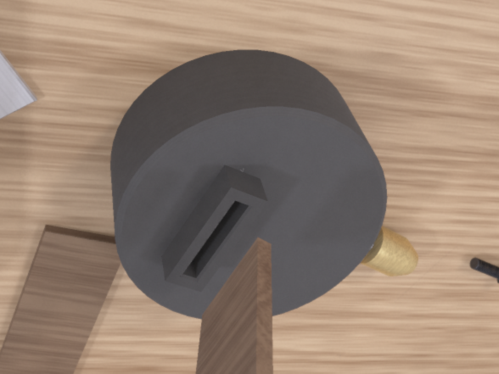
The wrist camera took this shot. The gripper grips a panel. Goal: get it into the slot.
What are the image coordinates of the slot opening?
[215, 242]

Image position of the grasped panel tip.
[235, 279]

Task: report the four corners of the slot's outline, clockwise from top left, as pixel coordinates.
[235, 202], [249, 207], [196, 279], [182, 275]

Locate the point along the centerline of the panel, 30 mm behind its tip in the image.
[231, 362]

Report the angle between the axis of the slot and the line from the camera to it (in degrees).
43 degrees

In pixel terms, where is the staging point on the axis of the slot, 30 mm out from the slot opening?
[234, 322]

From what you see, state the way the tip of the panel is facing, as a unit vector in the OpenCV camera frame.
[0.00, -0.42, 0.91]

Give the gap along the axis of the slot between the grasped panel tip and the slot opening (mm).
19.0 mm

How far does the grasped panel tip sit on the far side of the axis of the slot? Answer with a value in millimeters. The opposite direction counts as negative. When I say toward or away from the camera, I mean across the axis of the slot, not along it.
-3.1

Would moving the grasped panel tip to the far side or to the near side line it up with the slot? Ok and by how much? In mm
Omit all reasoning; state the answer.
Far side, 3.1 mm

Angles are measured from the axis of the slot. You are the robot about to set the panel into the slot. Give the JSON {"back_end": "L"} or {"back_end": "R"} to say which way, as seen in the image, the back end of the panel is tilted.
{"back_end": "L"}

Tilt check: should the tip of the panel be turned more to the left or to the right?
left

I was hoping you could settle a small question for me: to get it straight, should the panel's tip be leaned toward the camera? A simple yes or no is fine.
Yes

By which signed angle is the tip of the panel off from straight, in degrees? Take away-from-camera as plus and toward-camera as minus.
+10°
